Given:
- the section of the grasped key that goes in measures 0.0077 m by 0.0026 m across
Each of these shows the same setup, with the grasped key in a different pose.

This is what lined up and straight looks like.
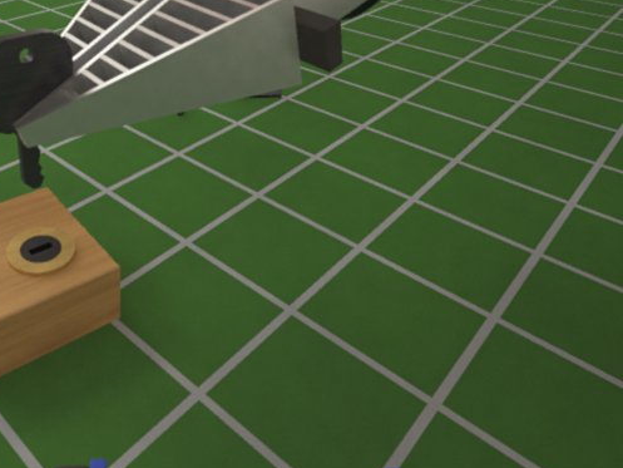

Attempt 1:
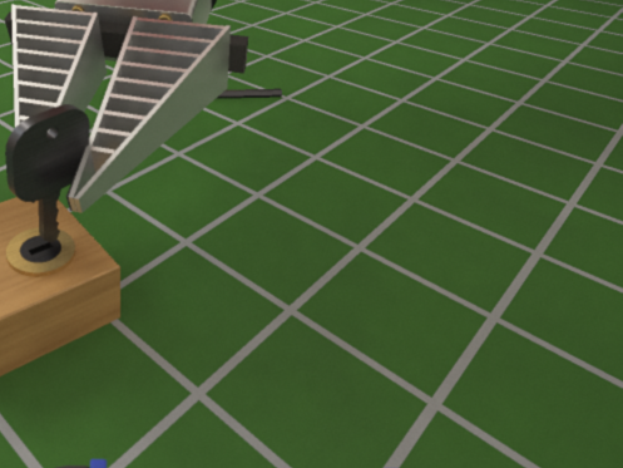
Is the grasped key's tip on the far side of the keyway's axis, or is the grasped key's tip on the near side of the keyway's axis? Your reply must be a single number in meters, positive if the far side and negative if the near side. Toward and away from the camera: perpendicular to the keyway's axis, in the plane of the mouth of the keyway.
0.0020

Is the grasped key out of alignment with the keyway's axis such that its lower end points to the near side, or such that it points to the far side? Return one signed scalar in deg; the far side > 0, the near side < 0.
5
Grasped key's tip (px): [51, 239]
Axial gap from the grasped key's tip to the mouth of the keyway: 0.0018 m

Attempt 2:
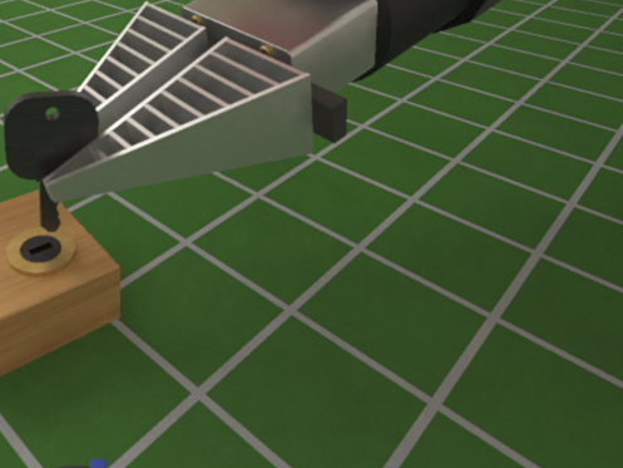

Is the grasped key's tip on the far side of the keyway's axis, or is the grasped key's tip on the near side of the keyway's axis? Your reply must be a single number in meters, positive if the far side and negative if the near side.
0.0019

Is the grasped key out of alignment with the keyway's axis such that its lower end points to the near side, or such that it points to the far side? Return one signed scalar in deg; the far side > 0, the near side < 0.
0
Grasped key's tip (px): [52, 229]
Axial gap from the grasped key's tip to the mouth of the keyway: 0.0058 m
